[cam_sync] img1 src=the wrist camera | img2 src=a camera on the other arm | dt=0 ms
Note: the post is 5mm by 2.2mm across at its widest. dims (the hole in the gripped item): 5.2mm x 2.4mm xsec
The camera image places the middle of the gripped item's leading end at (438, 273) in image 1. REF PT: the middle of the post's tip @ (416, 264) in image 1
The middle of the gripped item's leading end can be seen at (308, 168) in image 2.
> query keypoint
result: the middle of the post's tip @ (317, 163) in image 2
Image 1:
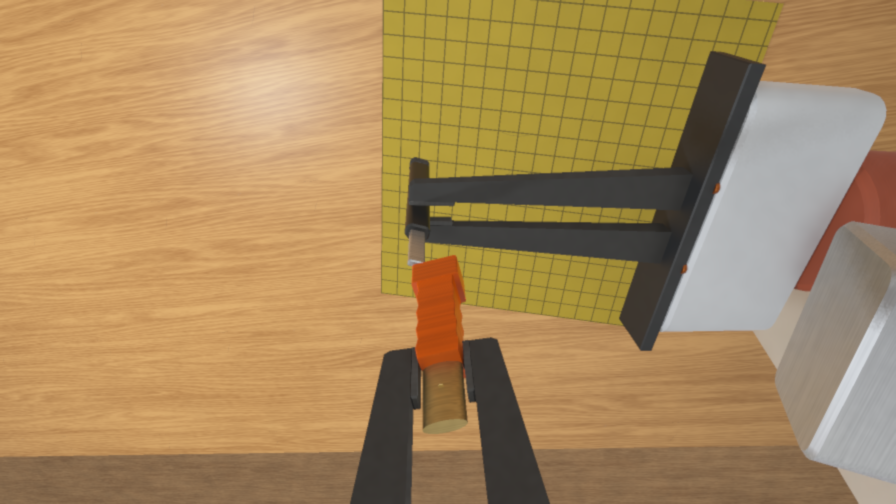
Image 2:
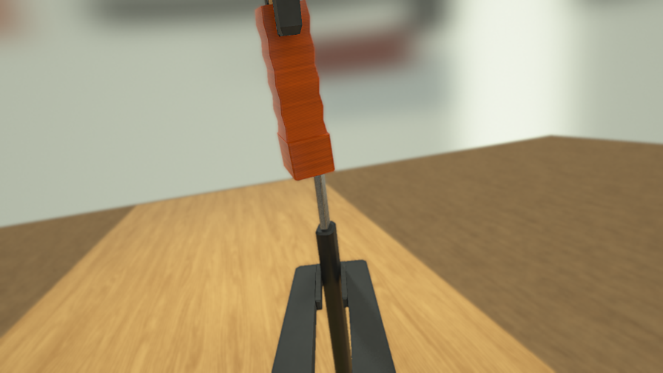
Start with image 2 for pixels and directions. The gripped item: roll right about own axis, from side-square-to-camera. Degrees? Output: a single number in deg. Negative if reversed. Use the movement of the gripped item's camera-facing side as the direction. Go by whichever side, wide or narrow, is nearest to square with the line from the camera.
13
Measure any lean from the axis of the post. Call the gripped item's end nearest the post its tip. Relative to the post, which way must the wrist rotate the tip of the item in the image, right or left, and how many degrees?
Left, 2 degrees
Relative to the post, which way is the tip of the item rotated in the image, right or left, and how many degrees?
Right, 2 degrees
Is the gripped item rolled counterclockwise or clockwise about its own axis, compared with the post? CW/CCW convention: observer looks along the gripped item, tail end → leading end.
counterclockwise
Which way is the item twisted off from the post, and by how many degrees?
Counterclockwise, 30°
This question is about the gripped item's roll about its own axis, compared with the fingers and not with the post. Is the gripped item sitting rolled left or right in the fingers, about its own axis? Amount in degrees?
right, 7 degrees
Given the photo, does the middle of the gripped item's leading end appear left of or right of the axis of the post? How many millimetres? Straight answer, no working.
left, 3 mm
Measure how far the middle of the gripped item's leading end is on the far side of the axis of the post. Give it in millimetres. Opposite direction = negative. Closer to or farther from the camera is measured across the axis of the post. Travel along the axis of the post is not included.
-6
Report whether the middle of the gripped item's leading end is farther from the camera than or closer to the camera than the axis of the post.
closer
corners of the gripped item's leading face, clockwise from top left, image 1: (411, 264), (455, 253), (464, 282), (421, 292)
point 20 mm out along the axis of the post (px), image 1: (415, 305)
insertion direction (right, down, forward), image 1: [-0.04, -0.50, 0.87]
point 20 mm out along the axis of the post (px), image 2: (307, 88)
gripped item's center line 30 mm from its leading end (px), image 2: (286, 43)
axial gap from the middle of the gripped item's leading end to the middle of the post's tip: 1 mm
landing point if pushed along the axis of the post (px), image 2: (309, 172)
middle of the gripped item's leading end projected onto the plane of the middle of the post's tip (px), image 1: (438, 271)
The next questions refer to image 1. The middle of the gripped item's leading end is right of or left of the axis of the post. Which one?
right
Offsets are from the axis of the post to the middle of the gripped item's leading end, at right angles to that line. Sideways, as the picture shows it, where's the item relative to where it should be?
Too far right
